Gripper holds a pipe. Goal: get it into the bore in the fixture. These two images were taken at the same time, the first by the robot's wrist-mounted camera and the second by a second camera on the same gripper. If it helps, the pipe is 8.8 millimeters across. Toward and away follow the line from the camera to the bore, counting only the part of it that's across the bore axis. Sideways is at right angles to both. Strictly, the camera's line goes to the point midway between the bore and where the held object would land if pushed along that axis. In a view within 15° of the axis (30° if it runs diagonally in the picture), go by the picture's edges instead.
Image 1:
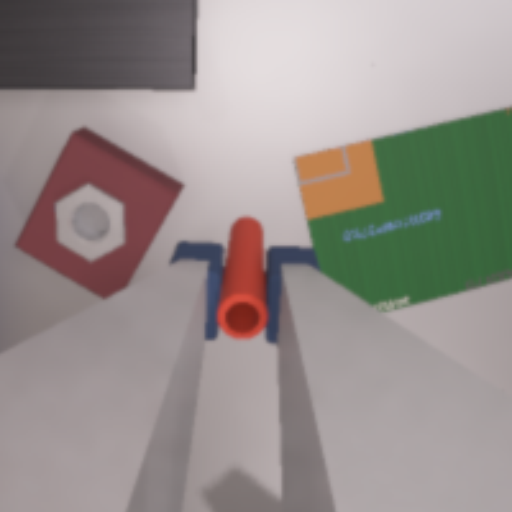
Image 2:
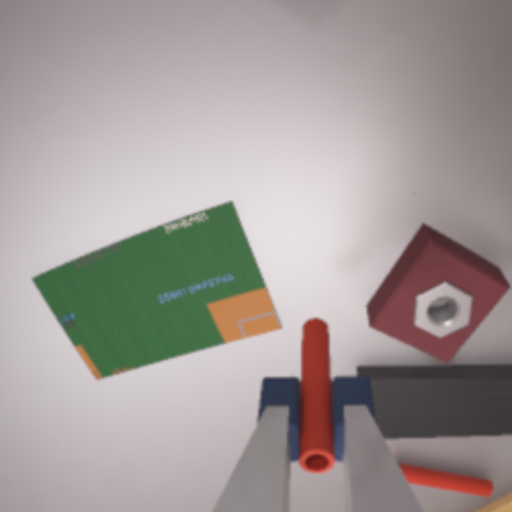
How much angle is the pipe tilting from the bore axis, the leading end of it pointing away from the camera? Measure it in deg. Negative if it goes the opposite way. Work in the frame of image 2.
0.0
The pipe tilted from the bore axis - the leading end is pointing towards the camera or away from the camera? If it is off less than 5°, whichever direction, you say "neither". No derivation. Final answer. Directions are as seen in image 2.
neither
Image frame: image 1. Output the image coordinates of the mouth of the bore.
[89, 223]
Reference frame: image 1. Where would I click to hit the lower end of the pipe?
[246, 232]
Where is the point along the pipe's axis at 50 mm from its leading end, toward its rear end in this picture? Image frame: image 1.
[243, 303]
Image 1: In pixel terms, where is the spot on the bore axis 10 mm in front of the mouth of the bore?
[79, 233]
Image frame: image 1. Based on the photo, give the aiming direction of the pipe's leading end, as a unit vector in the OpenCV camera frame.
[0.04, -0.18, 0.98]
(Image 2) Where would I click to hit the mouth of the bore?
[443, 311]
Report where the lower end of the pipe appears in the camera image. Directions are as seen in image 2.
[315, 329]
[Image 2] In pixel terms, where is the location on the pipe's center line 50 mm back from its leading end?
[316, 441]
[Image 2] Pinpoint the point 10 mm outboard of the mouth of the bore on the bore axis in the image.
[449, 328]
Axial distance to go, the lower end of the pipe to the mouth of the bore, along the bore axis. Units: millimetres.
8 mm
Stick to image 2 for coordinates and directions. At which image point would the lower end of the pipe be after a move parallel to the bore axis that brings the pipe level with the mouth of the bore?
[315, 315]
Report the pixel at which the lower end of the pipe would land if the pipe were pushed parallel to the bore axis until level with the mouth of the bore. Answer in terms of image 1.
[247, 225]
